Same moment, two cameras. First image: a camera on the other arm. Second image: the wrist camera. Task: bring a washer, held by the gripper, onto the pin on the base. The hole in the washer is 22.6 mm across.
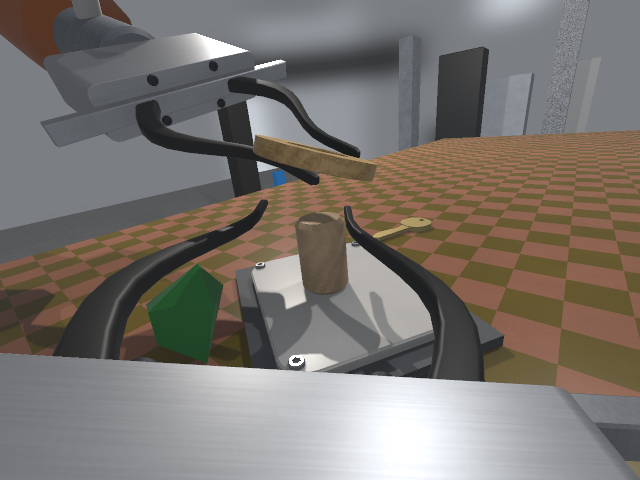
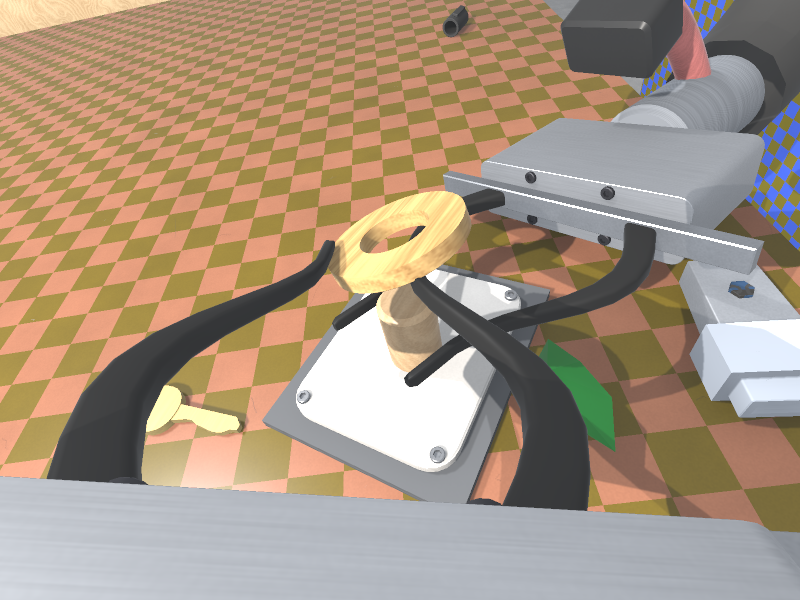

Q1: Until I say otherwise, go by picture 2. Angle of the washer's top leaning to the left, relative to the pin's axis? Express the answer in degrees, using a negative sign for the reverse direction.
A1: 12.2
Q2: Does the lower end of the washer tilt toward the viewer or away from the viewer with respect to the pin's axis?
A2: toward
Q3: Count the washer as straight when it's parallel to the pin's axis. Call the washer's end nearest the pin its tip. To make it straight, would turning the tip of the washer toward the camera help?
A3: No
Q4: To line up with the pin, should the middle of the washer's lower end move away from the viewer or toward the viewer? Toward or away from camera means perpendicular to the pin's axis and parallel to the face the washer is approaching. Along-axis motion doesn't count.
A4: toward
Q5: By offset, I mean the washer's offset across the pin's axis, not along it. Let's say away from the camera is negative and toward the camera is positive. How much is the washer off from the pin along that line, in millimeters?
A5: -2.1 mm
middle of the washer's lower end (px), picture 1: (314, 165)
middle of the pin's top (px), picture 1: (319, 217)
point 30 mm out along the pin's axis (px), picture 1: (311, 140)
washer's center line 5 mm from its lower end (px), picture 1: (317, 151)
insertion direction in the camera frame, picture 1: [0.09, 0.93, 0.37]
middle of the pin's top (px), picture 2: (404, 299)
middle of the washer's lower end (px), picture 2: (401, 246)
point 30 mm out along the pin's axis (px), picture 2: (388, 230)
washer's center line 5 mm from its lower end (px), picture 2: (394, 233)
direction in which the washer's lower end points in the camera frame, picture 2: [0.39, 0.75, 0.53]
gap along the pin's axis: 21.3 mm
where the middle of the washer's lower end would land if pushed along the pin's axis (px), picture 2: (411, 293)
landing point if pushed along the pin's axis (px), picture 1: (319, 220)
